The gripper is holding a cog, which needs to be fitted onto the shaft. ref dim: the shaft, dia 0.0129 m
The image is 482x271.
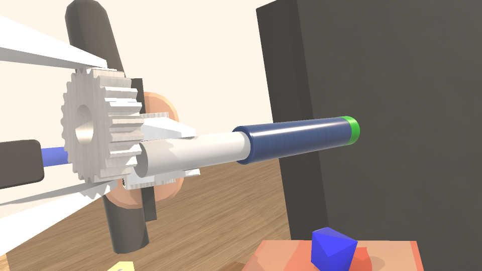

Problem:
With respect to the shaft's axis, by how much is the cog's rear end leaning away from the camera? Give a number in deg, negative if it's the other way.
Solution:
-7
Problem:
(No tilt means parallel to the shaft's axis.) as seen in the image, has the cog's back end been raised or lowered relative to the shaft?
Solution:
it's been raised.
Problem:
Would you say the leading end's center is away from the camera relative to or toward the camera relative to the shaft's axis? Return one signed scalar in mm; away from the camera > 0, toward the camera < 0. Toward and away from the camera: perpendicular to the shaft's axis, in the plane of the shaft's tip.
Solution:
1
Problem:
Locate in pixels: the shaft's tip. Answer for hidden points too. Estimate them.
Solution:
(139, 159)
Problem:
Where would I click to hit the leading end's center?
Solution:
(113, 124)
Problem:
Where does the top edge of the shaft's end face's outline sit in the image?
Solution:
(137, 141)
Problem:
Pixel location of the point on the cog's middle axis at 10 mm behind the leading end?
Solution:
(84, 125)
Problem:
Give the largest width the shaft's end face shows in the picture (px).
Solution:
36 px
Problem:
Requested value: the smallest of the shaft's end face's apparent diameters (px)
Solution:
16 px
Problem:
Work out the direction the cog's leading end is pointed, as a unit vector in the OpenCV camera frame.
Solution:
[0.66, -0.05, 0.75]
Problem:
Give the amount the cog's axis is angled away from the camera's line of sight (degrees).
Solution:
62 degrees
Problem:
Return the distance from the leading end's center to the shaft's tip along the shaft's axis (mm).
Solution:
8 mm
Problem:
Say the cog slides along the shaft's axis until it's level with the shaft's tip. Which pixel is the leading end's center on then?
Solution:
(134, 123)
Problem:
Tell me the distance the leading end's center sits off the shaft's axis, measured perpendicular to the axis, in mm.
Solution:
13 mm
